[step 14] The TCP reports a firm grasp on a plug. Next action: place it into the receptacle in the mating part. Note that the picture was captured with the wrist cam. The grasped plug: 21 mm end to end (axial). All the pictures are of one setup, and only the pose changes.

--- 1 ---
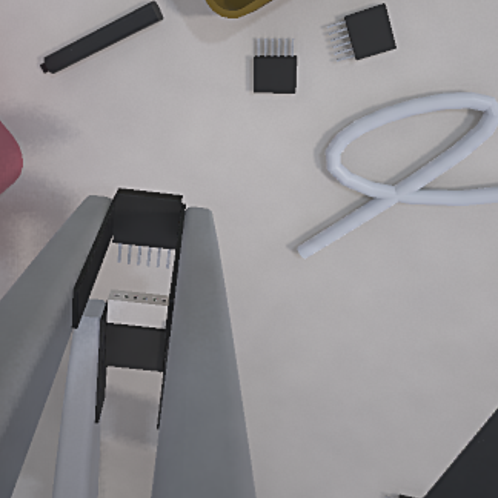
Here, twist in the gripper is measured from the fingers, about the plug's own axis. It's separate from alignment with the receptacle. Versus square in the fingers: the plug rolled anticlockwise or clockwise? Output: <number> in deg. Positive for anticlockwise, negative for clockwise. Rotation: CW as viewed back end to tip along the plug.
0.0
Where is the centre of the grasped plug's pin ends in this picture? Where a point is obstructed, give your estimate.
(143, 264)
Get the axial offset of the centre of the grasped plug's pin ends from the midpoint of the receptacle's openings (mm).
10.5

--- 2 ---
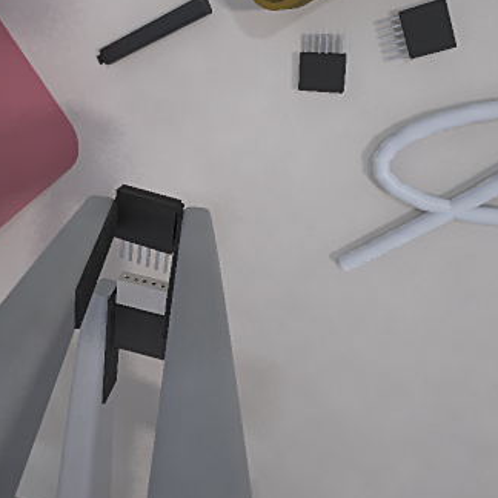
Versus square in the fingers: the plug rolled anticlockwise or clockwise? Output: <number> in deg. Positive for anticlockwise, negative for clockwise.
-18.6
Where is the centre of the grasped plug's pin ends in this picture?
(143, 264)
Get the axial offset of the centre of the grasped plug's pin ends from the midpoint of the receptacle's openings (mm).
6.1
